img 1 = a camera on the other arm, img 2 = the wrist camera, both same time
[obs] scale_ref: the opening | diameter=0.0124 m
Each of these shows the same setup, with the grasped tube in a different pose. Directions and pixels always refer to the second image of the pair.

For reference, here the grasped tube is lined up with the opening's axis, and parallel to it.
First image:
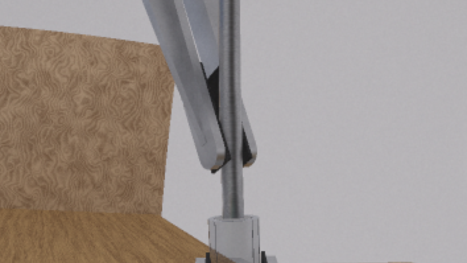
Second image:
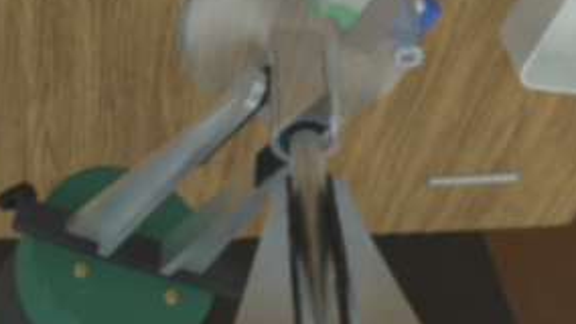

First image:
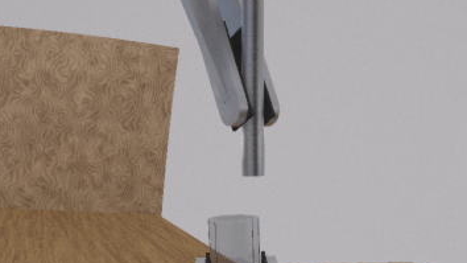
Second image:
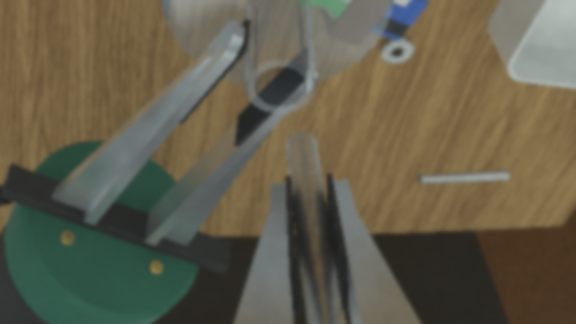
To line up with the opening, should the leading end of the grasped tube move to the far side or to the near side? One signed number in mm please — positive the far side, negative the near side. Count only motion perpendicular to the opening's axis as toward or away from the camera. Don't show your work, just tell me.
-6
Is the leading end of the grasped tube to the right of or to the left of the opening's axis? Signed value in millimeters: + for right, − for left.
4
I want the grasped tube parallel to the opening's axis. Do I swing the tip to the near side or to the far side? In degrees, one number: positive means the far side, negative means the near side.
-1.8
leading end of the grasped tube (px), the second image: (301, 144)
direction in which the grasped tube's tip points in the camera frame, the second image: [-0.19, -0.65, 0.74]

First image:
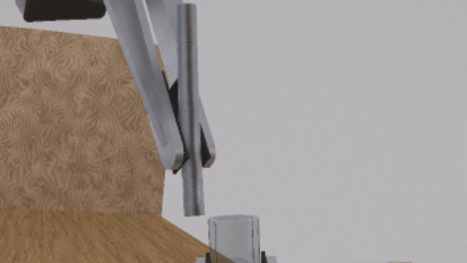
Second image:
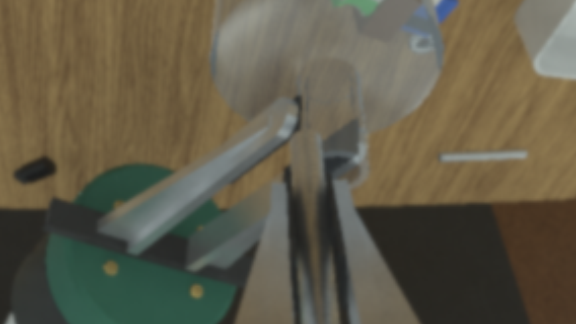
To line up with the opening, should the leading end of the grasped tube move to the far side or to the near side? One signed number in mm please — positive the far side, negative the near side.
13
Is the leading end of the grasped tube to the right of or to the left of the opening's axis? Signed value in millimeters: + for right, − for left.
-7
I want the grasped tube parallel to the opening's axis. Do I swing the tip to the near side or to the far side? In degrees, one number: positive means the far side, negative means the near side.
-3.9
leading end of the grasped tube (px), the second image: (305, 140)
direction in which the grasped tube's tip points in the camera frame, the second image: [-0.14, -0.70, 0.70]
